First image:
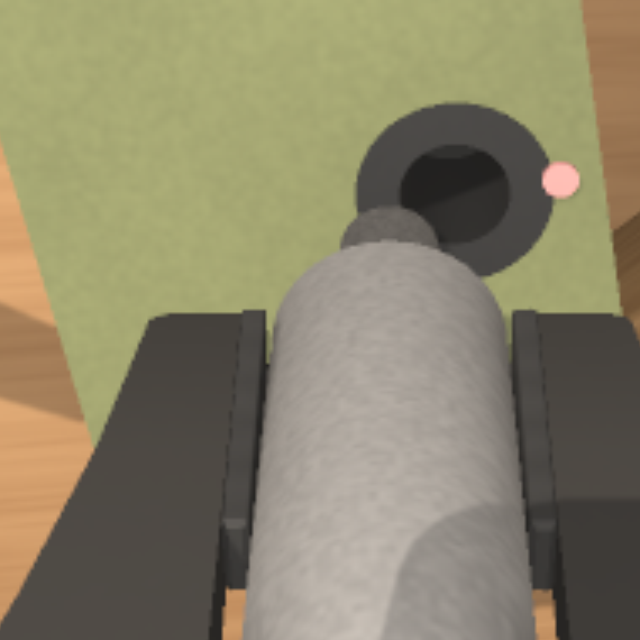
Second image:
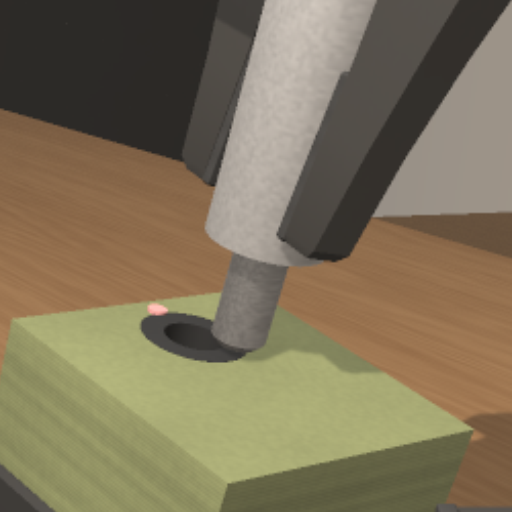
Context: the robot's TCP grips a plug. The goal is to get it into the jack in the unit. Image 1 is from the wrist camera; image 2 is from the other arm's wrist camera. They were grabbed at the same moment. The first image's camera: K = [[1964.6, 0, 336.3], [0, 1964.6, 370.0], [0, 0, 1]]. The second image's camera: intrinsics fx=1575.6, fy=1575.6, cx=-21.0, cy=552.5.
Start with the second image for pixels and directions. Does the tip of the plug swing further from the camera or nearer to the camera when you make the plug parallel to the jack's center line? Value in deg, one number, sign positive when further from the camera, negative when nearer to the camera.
0
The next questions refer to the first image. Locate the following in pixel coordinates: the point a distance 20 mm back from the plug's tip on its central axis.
(389, 443)
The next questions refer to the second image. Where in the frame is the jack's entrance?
(193, 337)
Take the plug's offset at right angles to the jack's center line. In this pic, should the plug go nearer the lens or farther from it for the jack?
Farther
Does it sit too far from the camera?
No.
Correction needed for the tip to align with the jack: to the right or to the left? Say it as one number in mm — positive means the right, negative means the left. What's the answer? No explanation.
-4.2
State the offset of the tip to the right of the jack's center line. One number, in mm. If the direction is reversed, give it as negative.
4.2
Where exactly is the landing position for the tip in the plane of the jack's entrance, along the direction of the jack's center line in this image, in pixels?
(233, 352)
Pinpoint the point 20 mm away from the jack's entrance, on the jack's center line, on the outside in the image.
(246, 144)
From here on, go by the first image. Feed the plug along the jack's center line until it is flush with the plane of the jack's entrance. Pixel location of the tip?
(389, 235)
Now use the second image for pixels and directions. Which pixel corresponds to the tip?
(236, 344)
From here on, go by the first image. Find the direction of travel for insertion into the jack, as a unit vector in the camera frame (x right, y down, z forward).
[0.02, -0.52, 0.85]
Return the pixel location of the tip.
(389, 243)
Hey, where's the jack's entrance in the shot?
(454, 194)
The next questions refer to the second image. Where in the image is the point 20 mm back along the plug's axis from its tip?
(292, 149)
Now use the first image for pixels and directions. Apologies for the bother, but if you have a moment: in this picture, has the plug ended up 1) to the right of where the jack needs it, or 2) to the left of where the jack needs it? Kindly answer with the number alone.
2
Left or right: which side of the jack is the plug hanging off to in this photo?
left
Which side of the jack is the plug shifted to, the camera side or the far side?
The far side, 2.4 mm.
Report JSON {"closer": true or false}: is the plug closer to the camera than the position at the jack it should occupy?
{"closer": false}
